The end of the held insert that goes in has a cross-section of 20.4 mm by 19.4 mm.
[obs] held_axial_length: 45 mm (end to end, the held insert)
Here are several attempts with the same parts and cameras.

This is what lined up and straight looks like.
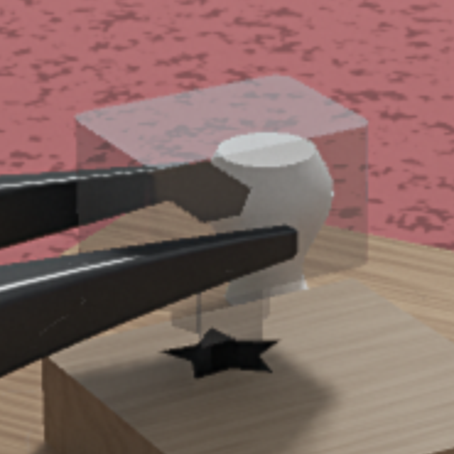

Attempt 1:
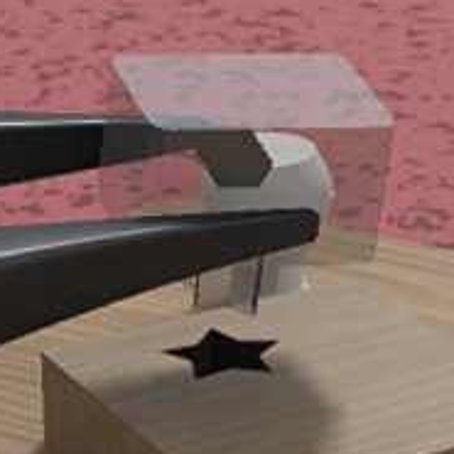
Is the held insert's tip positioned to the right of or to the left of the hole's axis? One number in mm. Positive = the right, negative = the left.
0

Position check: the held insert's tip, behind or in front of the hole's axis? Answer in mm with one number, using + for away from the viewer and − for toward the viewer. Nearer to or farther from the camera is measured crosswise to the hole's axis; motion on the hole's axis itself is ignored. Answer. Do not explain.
+1

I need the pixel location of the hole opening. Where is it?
(223, 354)

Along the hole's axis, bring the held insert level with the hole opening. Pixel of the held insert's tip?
(226, 352)

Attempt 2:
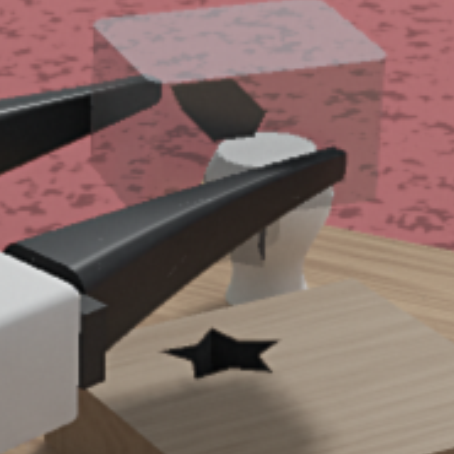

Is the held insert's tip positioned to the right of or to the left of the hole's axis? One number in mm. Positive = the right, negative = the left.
+1

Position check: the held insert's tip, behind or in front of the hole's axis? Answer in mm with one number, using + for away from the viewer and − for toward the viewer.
0

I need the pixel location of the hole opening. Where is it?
(223, 354)

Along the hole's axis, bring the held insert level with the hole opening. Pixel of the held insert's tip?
(230, 354)

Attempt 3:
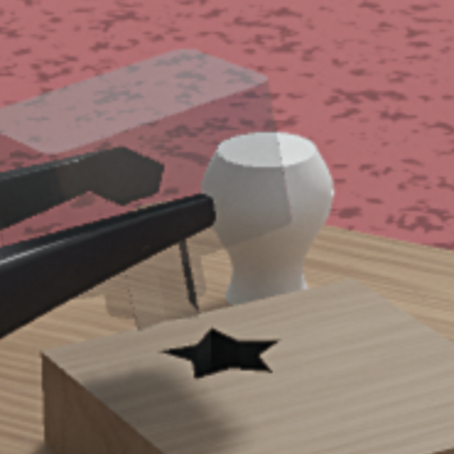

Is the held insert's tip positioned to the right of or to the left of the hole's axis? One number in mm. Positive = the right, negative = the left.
-12

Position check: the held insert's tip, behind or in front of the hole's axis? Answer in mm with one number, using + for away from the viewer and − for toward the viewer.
-7

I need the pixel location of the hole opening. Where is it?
(223, 354)

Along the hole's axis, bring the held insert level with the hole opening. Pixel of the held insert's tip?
(162, 369)

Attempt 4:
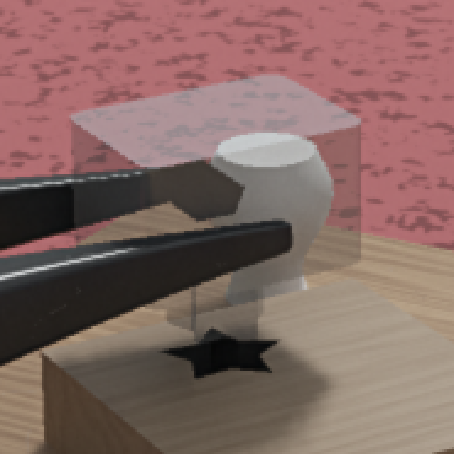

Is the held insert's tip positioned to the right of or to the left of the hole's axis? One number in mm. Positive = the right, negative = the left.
-1

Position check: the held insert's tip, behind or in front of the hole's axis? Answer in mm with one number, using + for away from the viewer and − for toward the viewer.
+5

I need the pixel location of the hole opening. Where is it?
(223, 354)

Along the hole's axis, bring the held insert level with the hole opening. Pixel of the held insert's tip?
(218, 344)

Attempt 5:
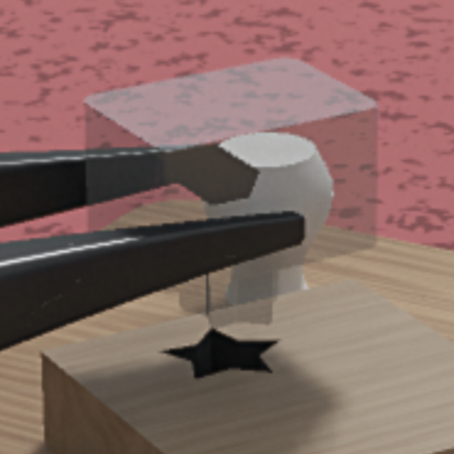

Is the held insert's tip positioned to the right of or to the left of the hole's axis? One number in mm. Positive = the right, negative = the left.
+2

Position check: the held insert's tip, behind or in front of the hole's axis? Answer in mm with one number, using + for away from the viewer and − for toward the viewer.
+1

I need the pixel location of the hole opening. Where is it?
(223, 354)

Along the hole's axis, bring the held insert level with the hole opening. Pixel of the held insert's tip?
(232, 352)

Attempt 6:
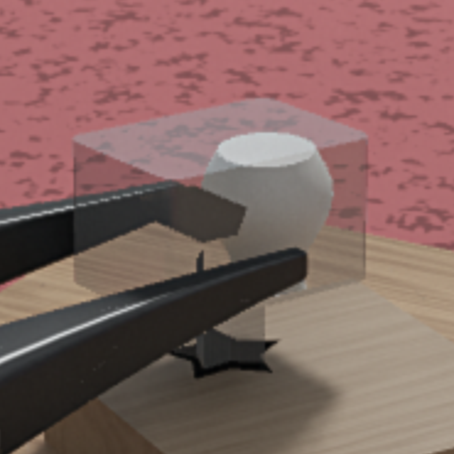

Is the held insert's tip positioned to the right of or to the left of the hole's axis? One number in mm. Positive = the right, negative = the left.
-1

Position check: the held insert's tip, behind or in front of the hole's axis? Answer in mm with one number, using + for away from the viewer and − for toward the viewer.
-6

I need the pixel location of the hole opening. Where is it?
(223, 354)

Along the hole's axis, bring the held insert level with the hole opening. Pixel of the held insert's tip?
(220, 365)
